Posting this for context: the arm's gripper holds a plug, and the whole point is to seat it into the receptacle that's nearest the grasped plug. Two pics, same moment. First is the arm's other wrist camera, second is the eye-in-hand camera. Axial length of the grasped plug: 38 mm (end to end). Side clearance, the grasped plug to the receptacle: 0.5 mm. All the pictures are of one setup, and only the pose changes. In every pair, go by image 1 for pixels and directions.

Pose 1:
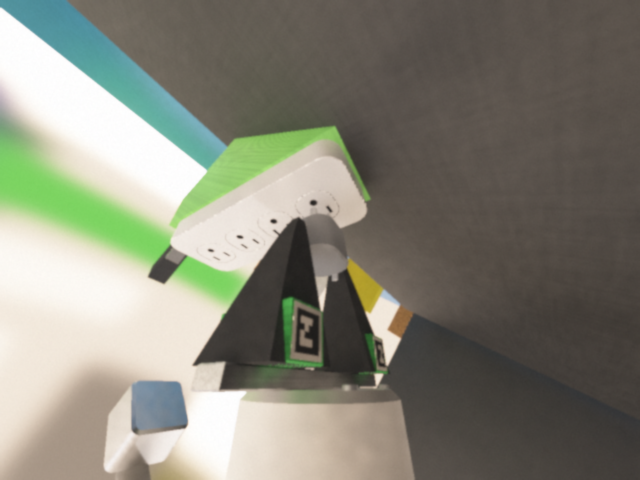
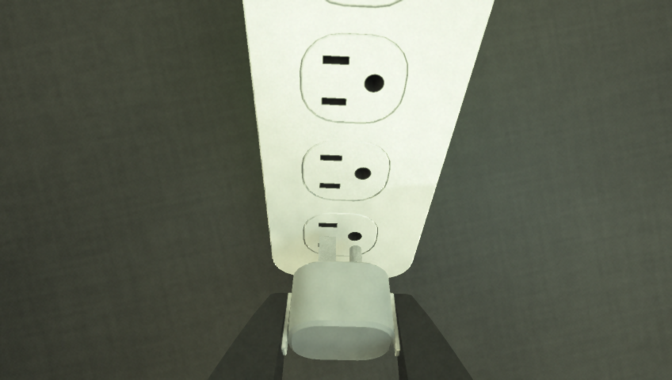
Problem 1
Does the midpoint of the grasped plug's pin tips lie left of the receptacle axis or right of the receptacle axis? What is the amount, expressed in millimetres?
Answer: 0 mm
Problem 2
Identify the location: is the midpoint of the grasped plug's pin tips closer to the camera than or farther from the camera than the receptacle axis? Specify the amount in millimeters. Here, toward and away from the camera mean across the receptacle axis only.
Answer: 0 mm
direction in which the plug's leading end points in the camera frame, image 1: [-0.05, -0.79, 0.61]
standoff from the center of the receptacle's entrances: 6 mm

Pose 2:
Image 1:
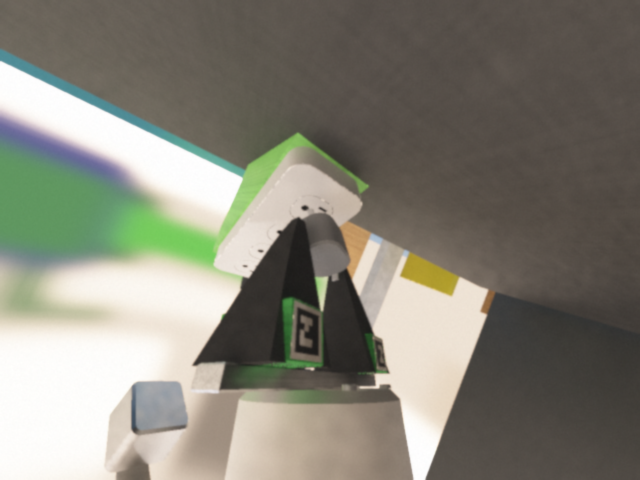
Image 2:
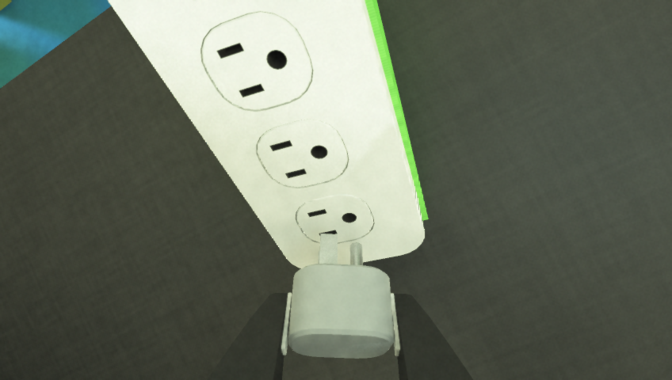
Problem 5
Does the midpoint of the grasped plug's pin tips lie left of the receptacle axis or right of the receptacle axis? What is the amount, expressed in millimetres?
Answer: right, 2 mm
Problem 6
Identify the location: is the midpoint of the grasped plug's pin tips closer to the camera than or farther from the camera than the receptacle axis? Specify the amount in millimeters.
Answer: closer, 4 mm
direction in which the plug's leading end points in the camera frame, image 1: [-0.16, -0.75, 0.65]
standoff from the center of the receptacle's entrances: 8 mm

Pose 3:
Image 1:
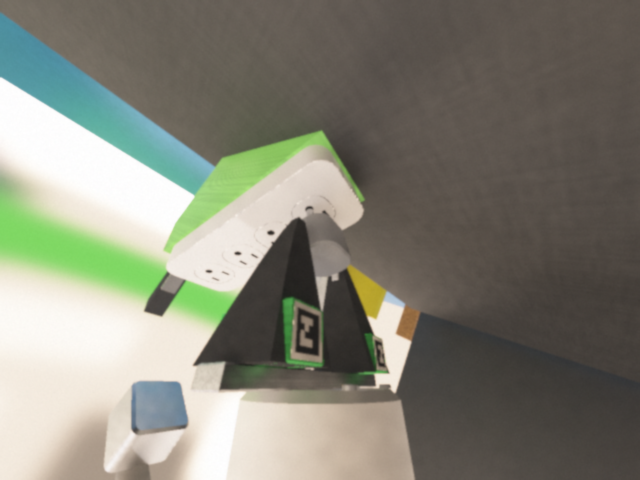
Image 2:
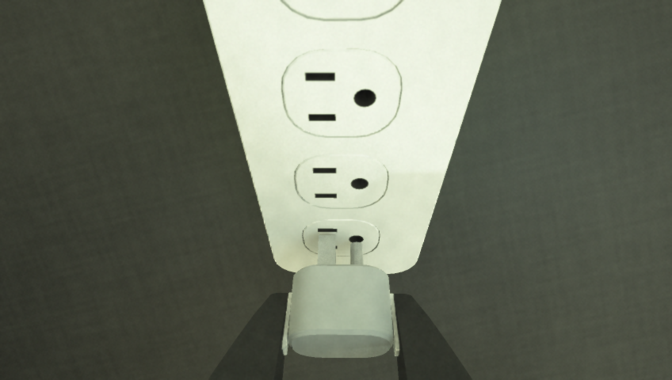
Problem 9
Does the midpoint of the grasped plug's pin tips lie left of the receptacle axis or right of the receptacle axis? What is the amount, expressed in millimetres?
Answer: 0 mm
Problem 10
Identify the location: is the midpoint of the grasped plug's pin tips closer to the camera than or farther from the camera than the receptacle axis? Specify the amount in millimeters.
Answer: 0 mm
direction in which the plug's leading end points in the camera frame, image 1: [-0.16, -0.75, 0.65]
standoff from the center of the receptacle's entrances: 2 mm

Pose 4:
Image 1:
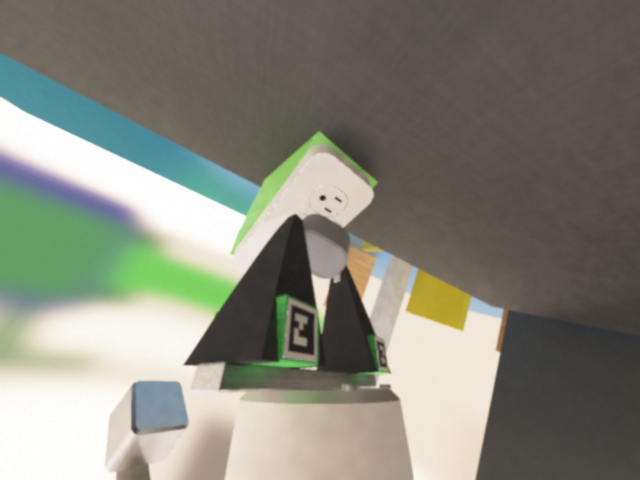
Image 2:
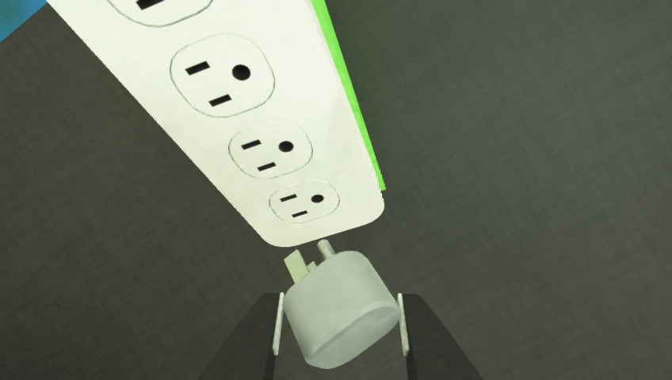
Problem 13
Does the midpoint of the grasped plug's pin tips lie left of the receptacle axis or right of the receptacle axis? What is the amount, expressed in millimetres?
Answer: left, 3 mm
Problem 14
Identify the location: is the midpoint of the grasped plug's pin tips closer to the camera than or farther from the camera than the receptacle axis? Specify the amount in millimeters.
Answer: farther, 2 mm
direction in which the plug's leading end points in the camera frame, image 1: [0.19, -0.50, 0.85]
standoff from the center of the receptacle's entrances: 28 mm

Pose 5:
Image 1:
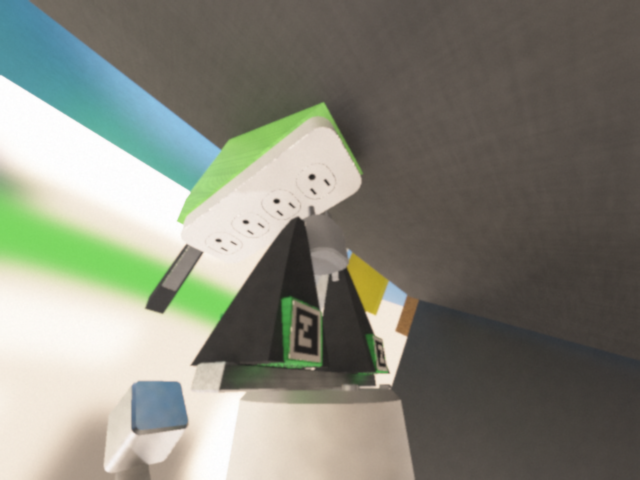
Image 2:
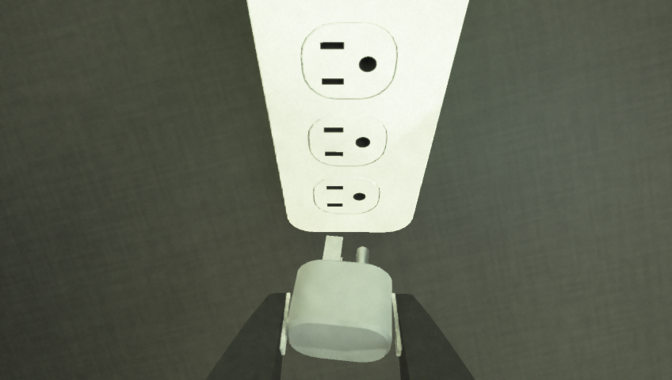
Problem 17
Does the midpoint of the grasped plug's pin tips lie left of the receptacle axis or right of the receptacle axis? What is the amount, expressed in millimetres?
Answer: left, 5 mm
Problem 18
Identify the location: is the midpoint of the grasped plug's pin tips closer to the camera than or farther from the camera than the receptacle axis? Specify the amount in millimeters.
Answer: farther, 2 mm
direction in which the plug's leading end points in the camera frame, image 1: [-0.10, -0.85, 0.53]
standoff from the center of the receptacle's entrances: 30 mm
